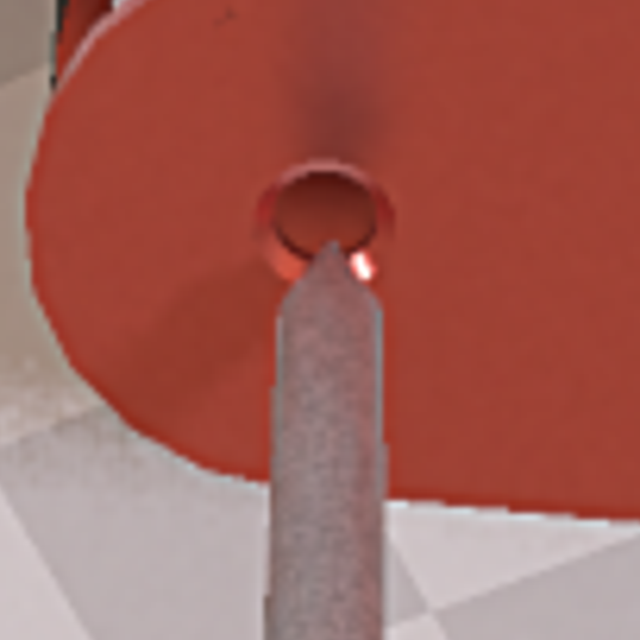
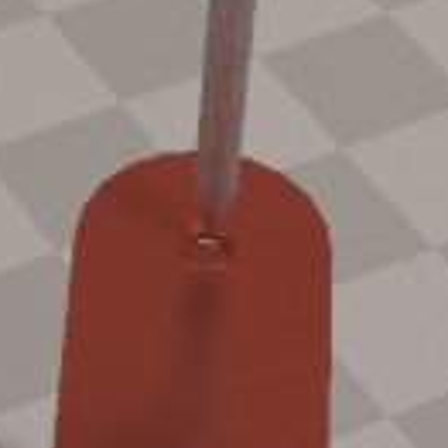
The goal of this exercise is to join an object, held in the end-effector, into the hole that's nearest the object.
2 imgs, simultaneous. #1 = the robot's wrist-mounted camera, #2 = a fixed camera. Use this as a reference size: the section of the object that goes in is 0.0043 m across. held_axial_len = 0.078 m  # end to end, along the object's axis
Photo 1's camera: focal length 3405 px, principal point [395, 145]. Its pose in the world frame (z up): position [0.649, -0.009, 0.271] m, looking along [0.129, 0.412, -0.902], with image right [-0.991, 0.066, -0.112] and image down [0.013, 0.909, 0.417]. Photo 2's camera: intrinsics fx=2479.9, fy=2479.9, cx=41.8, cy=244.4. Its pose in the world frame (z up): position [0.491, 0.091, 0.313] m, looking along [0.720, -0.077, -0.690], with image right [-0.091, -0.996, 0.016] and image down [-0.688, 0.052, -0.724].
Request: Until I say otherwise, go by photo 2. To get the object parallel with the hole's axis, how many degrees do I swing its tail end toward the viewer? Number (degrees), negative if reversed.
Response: -0.5
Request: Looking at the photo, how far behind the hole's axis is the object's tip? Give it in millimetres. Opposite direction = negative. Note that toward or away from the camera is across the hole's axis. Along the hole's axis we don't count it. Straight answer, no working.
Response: -0.3
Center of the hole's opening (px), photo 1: [324, 226]
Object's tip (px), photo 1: [331, 249]
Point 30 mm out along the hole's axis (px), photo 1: [308, 610]
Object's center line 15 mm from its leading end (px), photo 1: [328, 428]
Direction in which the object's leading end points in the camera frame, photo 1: [-0.01, -0.43, 0.90]
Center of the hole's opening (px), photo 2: [204, 245]
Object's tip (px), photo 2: [211, 228]
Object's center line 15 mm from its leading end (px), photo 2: [220, 128]
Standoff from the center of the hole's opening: 3.1 mm
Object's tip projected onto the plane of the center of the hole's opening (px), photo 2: [209, 248]
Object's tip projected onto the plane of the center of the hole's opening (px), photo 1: [332, 216]
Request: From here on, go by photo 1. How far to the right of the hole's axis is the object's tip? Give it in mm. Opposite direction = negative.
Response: 0.3
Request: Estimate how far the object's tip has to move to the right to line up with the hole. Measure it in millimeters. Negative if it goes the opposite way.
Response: -0.3
